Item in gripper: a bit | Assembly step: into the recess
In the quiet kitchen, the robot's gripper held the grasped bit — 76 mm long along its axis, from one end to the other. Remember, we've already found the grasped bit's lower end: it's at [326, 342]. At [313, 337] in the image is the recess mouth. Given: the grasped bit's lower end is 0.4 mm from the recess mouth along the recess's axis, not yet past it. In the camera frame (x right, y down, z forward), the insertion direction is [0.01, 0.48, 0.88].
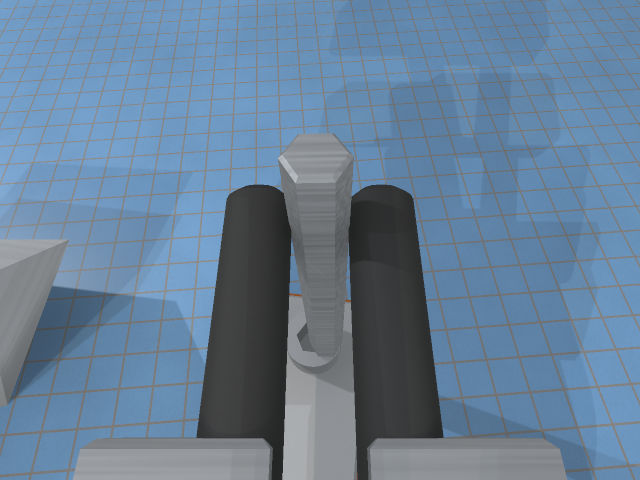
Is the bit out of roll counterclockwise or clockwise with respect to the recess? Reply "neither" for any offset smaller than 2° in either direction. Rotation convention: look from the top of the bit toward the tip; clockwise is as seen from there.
counterclockwise
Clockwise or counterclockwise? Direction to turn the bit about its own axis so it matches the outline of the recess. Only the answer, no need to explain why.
clockwise
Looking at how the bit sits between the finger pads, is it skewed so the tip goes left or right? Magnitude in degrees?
2° right
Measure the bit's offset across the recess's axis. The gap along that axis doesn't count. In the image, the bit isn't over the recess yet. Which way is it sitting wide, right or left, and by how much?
Right, 3.7 mm
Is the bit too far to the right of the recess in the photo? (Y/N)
Y
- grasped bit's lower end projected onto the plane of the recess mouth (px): [326, 343]
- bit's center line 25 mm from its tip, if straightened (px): [326, 316]
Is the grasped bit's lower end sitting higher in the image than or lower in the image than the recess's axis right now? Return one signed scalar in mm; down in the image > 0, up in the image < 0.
1.8
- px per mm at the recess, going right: 3.4
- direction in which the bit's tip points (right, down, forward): [0.03, 0.52, 0.85]
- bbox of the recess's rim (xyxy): [297, 322, 329, 352]
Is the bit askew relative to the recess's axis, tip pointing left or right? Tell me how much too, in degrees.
1° right
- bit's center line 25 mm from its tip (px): [324, 311]
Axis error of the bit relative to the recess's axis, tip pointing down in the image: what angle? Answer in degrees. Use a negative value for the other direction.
3
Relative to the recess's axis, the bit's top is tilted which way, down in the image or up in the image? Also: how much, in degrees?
3° up
